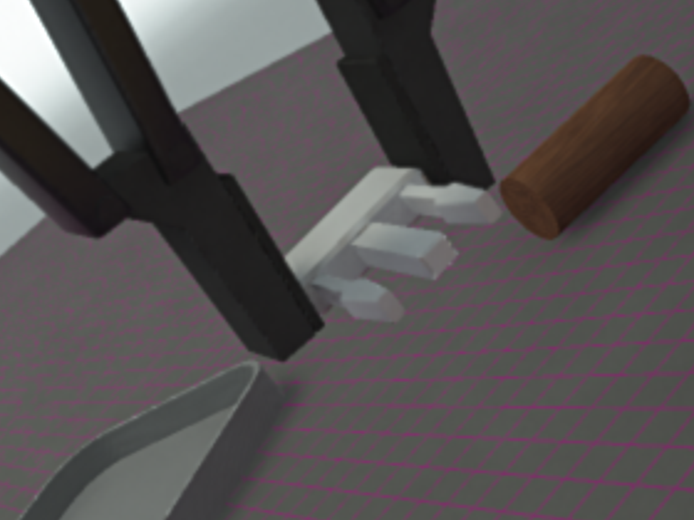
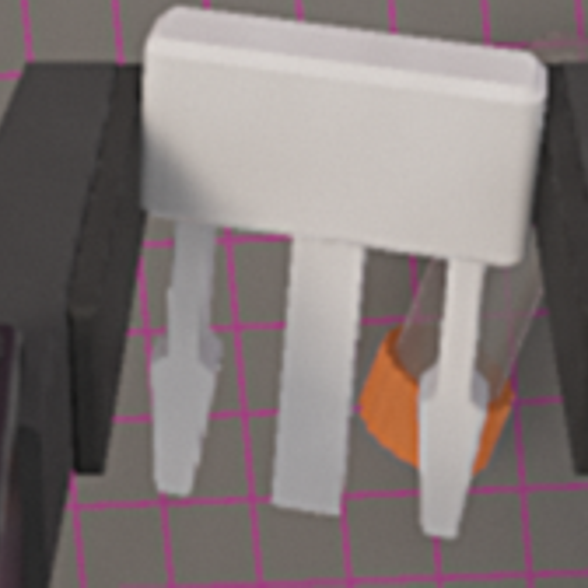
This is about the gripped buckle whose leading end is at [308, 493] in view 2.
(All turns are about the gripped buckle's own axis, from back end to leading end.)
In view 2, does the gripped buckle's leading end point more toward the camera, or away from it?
away
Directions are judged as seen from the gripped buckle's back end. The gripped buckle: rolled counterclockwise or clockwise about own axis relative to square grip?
clockwise
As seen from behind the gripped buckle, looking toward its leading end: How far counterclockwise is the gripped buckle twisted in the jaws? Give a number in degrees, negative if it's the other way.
-7
